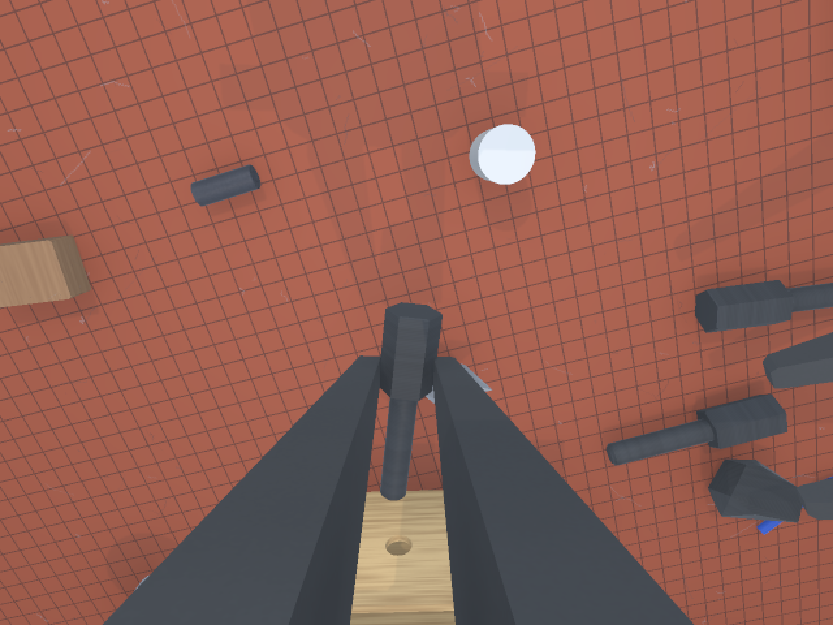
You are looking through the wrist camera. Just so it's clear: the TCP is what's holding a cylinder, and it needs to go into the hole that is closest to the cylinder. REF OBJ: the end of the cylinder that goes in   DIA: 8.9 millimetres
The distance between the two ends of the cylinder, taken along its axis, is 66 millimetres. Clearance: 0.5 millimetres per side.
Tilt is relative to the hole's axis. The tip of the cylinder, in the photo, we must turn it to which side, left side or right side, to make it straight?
right

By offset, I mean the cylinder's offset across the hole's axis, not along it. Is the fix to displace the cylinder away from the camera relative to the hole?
Yes

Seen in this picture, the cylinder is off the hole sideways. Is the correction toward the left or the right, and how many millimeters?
Toward the right, 1.2 mm
